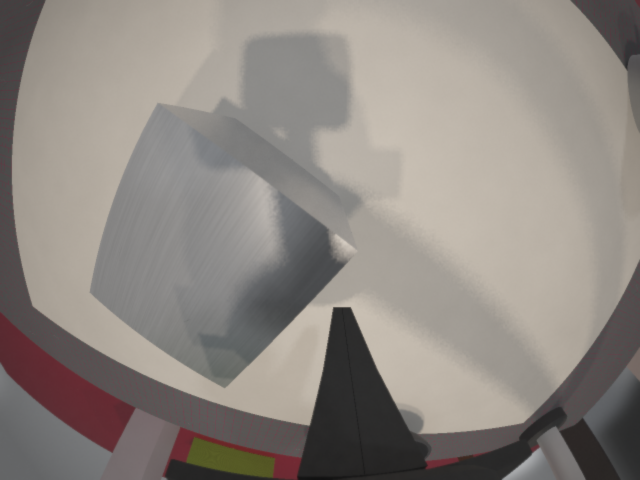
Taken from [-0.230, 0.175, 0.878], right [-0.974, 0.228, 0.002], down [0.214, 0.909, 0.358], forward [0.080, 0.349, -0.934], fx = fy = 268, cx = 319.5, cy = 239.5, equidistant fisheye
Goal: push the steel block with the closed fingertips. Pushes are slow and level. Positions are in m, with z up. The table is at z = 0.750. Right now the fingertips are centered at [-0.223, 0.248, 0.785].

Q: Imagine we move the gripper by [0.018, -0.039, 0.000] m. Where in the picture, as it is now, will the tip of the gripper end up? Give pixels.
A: [275, 248]

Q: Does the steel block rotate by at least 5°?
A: Yes.

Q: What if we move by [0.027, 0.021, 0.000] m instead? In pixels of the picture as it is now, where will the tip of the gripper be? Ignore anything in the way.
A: [295, 360]

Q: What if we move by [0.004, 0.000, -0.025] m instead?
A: [330, 291]
